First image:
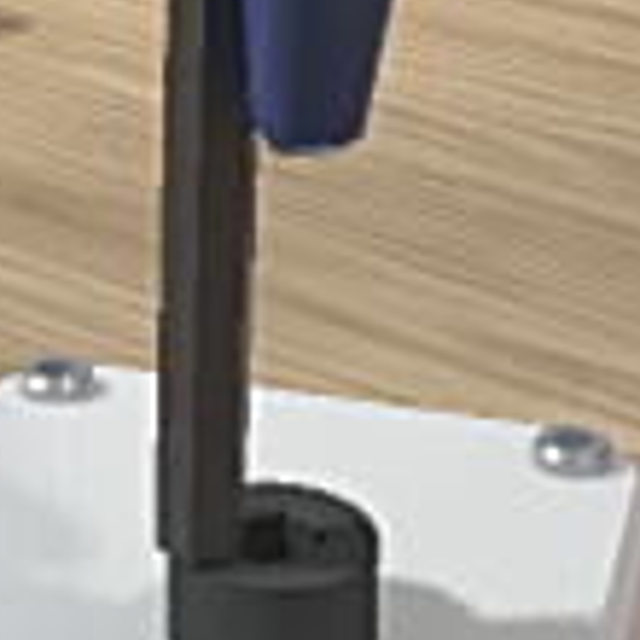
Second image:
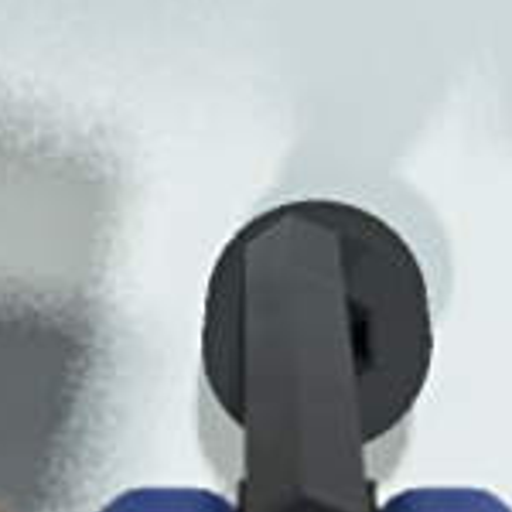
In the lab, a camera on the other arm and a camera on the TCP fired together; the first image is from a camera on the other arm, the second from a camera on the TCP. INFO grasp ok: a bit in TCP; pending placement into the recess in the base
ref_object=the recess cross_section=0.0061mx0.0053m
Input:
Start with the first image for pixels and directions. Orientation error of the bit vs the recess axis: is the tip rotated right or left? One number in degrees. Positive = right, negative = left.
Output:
-1
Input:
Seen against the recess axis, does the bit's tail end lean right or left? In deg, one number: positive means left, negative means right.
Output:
-1
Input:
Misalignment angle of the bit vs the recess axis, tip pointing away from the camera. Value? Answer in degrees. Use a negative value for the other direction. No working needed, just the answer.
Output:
-1
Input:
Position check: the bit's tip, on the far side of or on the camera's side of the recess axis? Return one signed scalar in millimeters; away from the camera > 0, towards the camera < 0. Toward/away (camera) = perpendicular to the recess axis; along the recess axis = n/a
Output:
-2.0
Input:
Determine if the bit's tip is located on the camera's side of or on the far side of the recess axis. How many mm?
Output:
2.0 mm to the camera's side
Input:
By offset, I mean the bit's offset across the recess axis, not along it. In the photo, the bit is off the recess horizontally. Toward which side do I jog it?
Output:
The right side
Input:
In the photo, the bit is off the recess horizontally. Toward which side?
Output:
The left side
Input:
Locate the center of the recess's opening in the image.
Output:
[273, 533]
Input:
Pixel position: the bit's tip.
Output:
[199, 545]
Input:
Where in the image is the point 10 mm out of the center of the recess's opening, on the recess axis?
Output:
[276, 370]
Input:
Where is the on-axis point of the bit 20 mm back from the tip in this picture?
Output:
[208, 206]
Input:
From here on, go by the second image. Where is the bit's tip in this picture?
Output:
[294, 263]
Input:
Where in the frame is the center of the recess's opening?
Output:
[317, 345]
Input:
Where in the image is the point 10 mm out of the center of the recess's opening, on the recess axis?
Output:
[317, 410]
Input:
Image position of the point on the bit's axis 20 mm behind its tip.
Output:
[302, 401]
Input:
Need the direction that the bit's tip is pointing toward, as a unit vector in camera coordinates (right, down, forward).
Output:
[-0.02, -0.43, 0.90]
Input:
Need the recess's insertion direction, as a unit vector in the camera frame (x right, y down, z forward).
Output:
[0.00, -0.41, 0.91]
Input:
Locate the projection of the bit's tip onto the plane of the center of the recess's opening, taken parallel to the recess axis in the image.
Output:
[294, 262]
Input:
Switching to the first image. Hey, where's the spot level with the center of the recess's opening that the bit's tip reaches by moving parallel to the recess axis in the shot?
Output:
[199, 549]
